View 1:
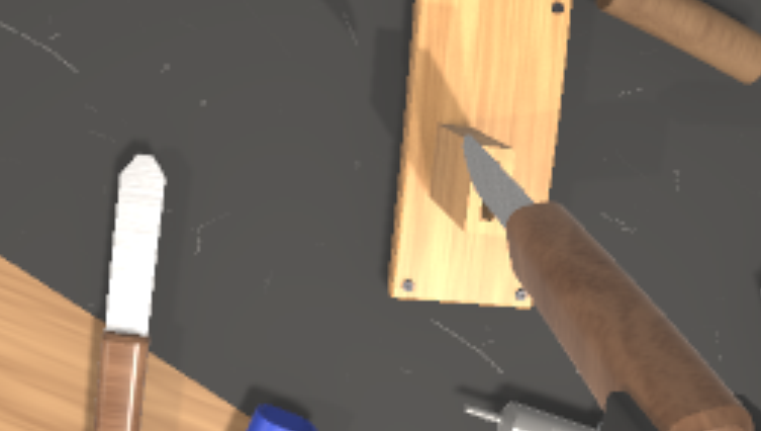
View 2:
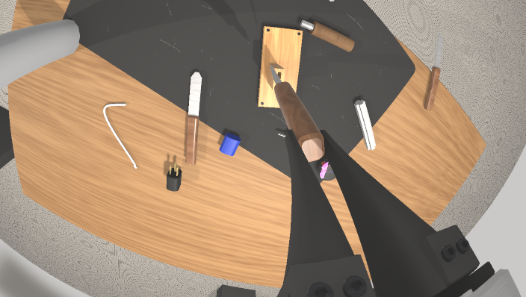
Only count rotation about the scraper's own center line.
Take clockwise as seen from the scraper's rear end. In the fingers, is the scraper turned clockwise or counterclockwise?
Counterclockwise
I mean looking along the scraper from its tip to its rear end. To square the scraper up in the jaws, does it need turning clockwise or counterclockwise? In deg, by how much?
Counterclockwise, 16.8 deg
